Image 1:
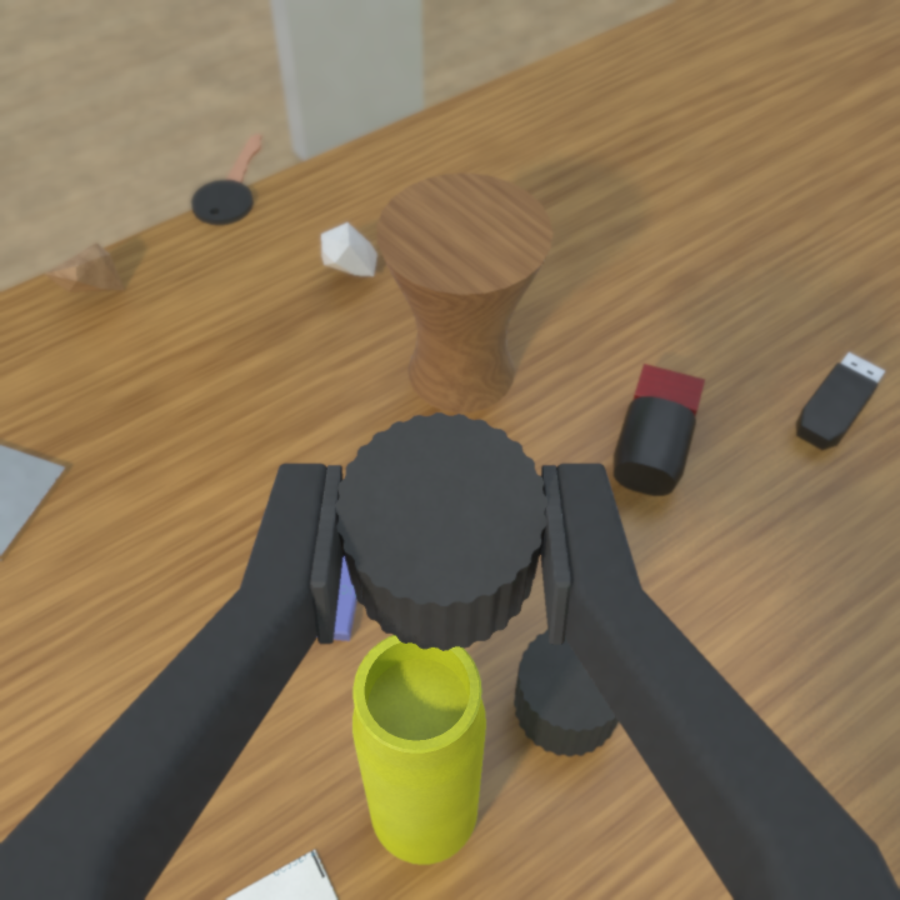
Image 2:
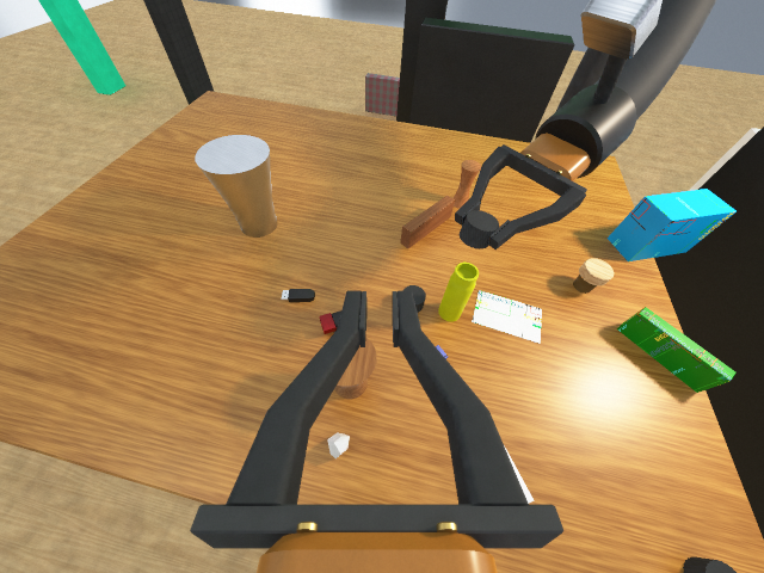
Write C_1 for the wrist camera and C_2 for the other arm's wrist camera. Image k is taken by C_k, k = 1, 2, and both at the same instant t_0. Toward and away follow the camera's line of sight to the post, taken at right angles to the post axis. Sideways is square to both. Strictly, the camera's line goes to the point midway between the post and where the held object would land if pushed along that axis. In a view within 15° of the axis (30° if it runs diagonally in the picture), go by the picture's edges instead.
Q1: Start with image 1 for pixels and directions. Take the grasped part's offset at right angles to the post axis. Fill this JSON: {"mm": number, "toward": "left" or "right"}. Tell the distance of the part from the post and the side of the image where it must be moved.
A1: {"mm": 5, "toward": "left"}
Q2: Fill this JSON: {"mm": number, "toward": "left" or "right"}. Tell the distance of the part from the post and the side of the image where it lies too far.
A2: {"mm": 5, "toward": "right"}
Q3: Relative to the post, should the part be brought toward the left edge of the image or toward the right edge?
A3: It should be brought toward the left edge.
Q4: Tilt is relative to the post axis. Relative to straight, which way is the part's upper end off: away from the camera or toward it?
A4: Its upper end is off toward the camera.
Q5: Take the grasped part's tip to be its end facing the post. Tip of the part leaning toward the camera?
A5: No
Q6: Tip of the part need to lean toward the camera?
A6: Yes
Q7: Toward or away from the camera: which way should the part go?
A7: Toward the camera
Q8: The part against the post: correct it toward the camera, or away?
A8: toward the camera
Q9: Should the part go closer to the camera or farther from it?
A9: Closer
